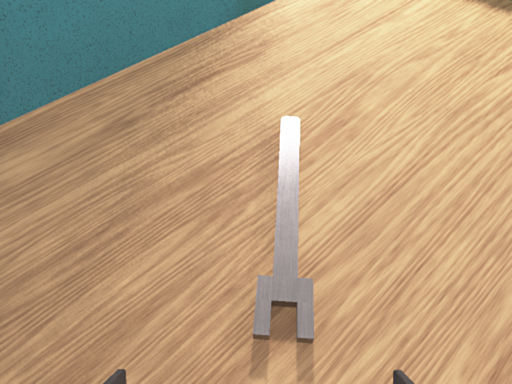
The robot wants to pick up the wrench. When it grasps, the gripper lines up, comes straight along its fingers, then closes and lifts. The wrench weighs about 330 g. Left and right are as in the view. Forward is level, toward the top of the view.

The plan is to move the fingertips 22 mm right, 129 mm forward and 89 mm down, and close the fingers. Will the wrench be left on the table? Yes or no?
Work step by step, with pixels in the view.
Open fingertips: (226, 217) and (350, 216)
Their height above the table: 12 mm
Way in: clear.
The fingers overlap it by 2 mm from their tips.
They meet a corner or a slope.
That's too steep for friction to hold.
Answer: Yes
